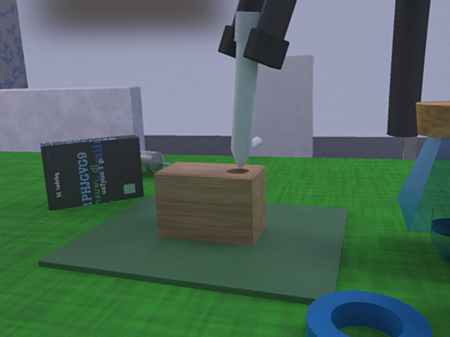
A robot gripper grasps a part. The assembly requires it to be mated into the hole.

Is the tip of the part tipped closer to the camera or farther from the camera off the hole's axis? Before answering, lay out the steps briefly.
If it were straight, the part would be seen about 77° from end-on
It's seen about 69° from end-on
Its tail end leans 77 - 69 = 8° closer to the camera, so its tip points farther from the camera
Answer: farther
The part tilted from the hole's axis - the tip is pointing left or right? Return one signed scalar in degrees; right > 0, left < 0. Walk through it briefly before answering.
Tip at [240, 167]
50 mm back along its center line: [245, 78]
If it were straight, that would be at [238, 77]
The difference has a component of 7.7 px right
At about 1.87 px/mm, that's 7.7 / 1.87 = 4.1 mm
Its tail end leans asin(4.1 / 50) = 5° that way, so its tip points left
Answer: -5
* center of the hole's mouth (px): [237, 171]
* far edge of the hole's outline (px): [237, 168]
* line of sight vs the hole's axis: 76°
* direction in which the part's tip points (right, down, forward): [-0.05, 0.93, 0.36]
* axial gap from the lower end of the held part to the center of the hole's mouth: 2.2 mm
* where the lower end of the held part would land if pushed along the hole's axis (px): [240, 170]
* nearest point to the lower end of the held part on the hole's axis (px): [237, 167]
